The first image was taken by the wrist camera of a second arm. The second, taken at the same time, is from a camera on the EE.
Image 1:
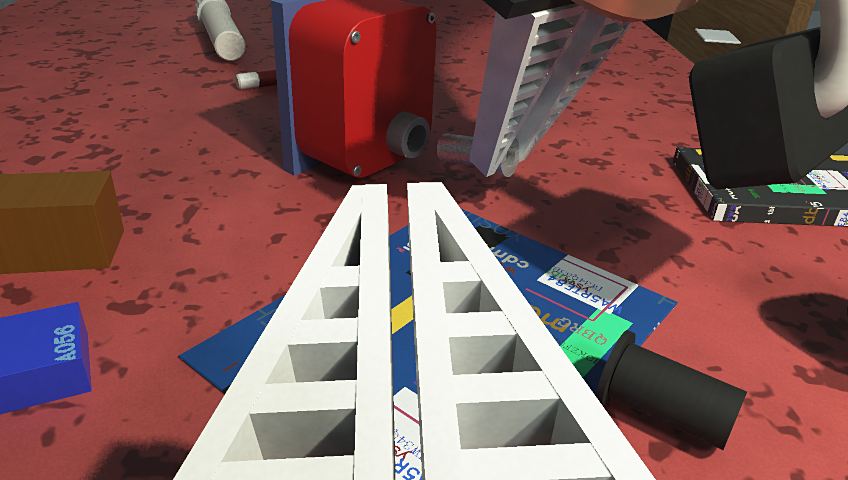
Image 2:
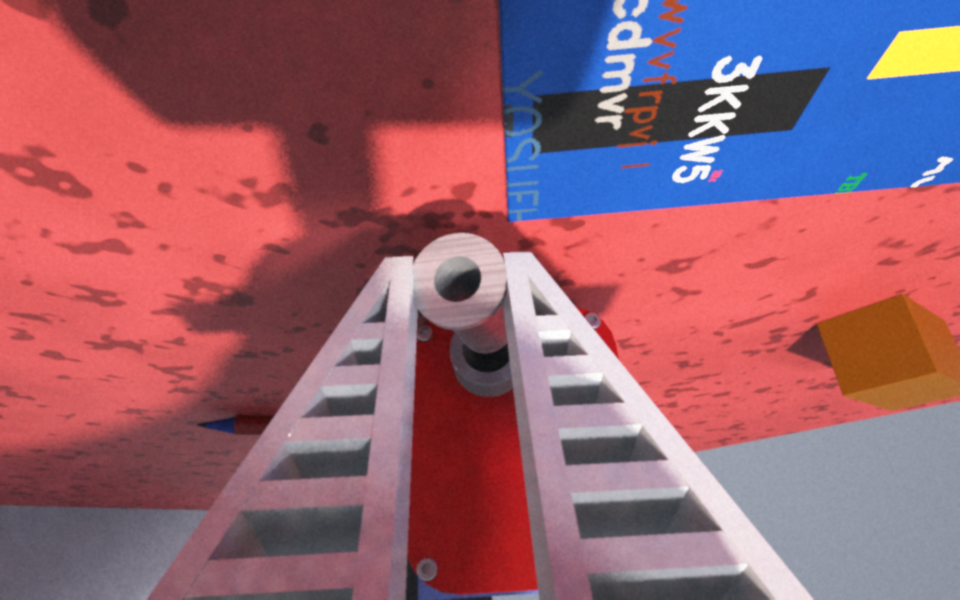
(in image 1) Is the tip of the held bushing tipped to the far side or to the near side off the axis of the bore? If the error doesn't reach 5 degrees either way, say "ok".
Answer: ok
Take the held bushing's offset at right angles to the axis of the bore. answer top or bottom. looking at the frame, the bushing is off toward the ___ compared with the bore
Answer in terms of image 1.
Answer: top
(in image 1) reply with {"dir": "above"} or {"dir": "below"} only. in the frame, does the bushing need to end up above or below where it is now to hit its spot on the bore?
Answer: {"dir": "below"}
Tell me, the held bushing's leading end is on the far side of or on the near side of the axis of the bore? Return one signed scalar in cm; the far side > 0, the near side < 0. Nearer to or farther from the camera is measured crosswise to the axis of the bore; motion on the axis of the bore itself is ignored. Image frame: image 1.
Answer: -0.08
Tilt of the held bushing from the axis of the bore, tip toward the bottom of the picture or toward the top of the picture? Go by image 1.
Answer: down
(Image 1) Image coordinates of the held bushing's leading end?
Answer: [444, 147]
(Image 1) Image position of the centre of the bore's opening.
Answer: [416, 138]
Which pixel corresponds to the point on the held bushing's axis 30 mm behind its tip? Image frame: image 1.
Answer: [507, 156]
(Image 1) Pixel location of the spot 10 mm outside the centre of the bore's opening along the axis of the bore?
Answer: [434, 145]
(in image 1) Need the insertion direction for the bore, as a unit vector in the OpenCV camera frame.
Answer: [-0.76, -0.37, 0.53]
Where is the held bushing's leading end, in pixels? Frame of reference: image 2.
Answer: [485, 326]
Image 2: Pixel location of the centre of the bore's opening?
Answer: [487, 348]
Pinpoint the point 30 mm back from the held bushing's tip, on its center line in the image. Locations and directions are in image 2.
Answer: [459, 281]
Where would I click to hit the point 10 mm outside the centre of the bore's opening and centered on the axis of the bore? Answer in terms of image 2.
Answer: [485, 332]
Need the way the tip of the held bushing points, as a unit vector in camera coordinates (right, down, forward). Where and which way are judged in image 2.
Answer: [0.16, 0.29, 0.94]
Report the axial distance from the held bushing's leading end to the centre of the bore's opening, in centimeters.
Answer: 1.60 cm
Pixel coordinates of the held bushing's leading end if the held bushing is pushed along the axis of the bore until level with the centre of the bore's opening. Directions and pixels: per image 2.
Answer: [488, 352]
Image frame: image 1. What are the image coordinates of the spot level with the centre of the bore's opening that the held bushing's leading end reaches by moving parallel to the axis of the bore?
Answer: [416, 136]
